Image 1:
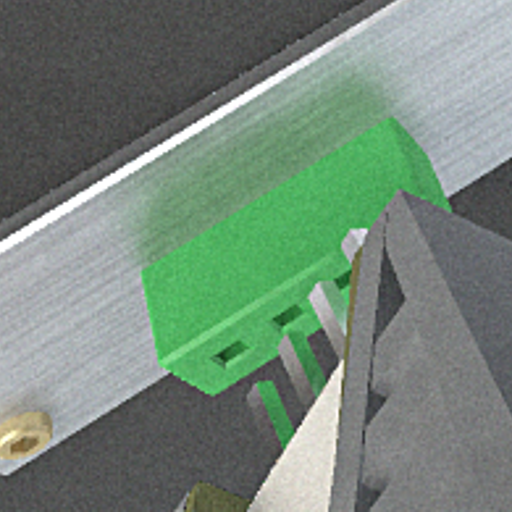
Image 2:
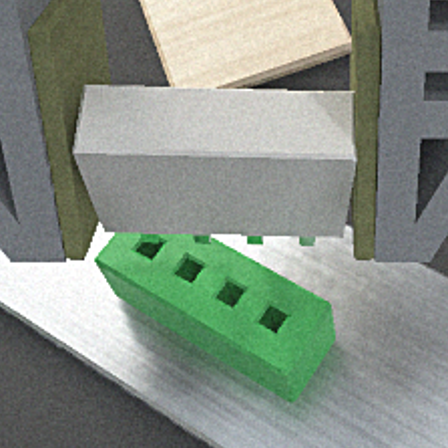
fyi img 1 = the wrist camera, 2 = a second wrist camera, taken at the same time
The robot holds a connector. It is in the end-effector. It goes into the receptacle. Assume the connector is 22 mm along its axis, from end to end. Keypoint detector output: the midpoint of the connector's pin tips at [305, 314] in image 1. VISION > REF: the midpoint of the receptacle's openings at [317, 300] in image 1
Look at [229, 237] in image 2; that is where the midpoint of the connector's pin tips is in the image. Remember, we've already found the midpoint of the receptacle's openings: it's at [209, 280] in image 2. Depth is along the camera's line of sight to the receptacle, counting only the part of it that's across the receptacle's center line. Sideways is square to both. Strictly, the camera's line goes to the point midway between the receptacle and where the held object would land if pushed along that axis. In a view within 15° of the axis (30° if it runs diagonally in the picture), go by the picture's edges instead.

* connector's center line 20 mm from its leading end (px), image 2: [219, 134]
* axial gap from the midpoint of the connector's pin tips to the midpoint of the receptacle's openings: 2.7 mm
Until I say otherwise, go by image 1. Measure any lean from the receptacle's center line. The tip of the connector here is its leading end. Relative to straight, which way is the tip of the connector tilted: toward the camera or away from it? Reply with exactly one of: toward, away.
away
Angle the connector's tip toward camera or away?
toward
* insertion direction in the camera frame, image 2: [0.07, 0.54, 0.84]
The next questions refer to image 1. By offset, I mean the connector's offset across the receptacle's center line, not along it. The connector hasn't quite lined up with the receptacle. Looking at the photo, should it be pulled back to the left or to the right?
It should be pulled back to the right.
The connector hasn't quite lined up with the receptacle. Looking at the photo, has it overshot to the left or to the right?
It has overshot to the left.
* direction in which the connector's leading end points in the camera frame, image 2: [-0.05, 0.48, 0.88]
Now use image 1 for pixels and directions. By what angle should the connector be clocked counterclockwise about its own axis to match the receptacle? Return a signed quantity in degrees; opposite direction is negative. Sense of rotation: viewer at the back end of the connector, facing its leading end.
-32
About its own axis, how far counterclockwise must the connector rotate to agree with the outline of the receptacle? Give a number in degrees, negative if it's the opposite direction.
-32
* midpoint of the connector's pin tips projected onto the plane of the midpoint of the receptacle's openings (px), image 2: [233, 249]
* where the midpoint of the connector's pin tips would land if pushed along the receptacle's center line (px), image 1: [295, 282]
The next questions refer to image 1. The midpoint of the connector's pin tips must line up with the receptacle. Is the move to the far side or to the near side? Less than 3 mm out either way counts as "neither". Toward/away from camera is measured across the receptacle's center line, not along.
far side
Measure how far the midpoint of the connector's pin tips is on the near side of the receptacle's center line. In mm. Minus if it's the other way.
3.9
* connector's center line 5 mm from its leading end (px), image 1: [333, 372]
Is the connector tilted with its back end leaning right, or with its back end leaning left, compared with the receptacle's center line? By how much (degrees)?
right, 8 degrees
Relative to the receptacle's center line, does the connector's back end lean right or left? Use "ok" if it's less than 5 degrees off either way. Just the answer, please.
right
